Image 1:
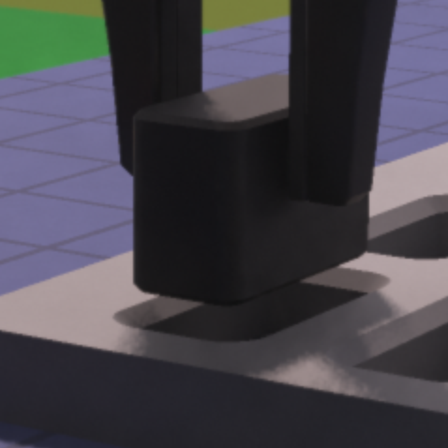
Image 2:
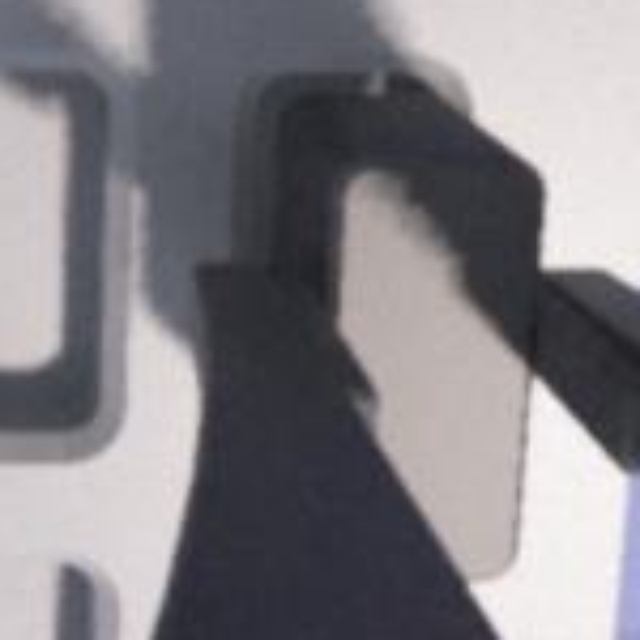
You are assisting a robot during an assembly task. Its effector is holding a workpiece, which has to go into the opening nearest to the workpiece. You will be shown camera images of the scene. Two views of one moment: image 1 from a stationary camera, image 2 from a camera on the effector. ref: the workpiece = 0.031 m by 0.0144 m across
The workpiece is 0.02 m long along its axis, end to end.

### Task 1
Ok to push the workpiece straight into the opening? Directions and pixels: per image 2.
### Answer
Yes. It's lined up and straight, so guide it straight in.
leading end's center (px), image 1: (254, 272)
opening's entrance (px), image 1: (255, 298)
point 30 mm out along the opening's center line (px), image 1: (257, 37)
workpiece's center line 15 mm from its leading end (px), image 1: (255, 143)
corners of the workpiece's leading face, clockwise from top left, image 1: (133, 291), (274, 240), (367, 254), (231, 308)
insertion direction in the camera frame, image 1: [-0.01, 0.98, 0.22]
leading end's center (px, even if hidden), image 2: (357, 277)
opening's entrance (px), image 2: (346, 266)
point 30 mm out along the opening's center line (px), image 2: (458, 422)
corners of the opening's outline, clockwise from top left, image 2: (261, 76), (451, 78), (427, 447), (245, 445)
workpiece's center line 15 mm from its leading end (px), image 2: (409, 349)
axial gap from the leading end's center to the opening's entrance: 3.0 mm
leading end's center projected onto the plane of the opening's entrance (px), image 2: (348, 265)
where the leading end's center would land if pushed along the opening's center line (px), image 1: (254, 298)
